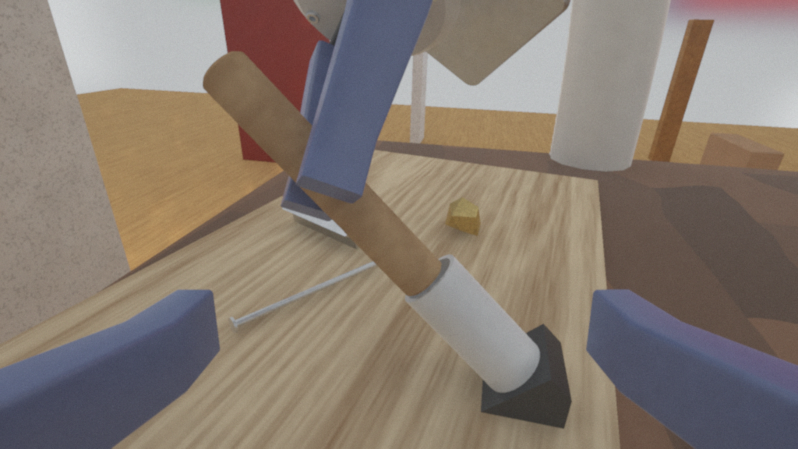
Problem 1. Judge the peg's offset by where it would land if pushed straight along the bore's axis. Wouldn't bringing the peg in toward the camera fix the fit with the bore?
No

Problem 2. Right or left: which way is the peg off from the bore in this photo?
It's off to the left.
